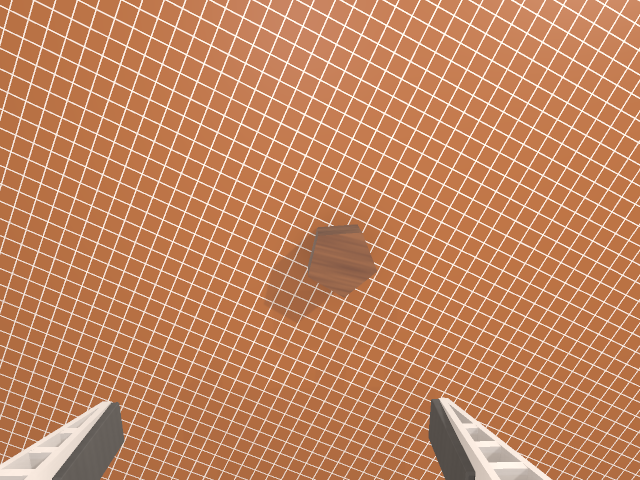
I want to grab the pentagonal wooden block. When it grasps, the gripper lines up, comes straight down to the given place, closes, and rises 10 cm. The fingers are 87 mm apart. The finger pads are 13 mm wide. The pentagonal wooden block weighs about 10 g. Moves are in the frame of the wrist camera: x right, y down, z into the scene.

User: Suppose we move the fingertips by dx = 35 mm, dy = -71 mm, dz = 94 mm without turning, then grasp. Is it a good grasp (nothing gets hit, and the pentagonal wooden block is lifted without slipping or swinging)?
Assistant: No

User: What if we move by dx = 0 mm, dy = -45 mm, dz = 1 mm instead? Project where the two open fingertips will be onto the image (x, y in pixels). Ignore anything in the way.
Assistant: (126, 260) and (429, 259)

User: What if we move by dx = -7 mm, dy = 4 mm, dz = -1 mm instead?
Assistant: (94, 436) and (403, 432)

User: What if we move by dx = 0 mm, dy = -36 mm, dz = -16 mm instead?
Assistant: (89, 300) and (447, 298)
